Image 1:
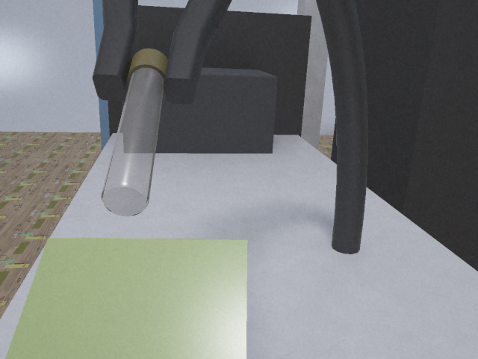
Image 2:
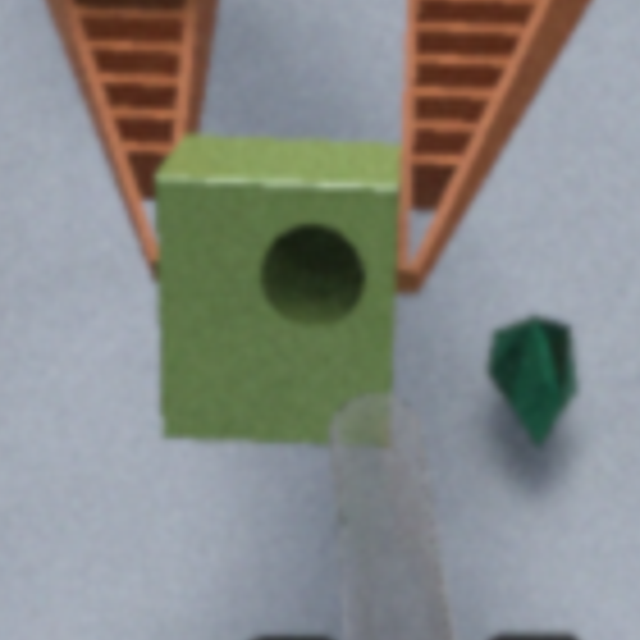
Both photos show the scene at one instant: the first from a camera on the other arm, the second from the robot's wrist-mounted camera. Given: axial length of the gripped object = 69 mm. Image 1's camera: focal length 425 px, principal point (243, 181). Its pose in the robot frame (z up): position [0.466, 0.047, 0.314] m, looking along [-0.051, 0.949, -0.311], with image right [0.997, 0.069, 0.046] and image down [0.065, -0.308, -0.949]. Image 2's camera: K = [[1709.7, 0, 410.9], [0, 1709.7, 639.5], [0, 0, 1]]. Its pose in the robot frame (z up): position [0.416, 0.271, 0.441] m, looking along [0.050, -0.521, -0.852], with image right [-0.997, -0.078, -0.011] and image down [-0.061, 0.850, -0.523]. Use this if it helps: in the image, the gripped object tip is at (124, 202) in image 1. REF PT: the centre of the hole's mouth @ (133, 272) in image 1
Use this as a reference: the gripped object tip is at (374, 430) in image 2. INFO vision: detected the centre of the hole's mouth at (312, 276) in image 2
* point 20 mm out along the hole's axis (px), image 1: (150, 185)
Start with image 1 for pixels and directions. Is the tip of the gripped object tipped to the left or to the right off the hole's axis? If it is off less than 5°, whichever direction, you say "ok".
ok
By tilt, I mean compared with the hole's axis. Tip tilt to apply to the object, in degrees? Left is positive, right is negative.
+2°
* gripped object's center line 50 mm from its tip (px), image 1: (145, 93)
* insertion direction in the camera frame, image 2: [0.00, -0.43, 0.90]
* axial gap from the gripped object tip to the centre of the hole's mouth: 24.9 mm
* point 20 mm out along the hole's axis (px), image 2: (303, 316)
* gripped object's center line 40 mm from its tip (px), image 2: (396, 608)
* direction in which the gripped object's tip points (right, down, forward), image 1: [0.07, 0.68, -0.73]
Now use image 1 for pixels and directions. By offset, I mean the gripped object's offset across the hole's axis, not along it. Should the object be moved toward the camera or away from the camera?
toward the camera
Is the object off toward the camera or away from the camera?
away from the camera
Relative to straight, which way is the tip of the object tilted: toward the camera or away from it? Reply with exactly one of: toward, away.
toward
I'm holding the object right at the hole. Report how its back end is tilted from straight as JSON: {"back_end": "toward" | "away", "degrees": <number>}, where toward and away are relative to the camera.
{"back_end": "away", "degrees": 9}
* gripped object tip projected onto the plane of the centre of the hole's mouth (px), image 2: (378, 370)
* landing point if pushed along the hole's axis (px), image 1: (101, 300)
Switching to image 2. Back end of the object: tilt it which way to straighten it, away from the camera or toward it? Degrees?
Toward the camera, 8°
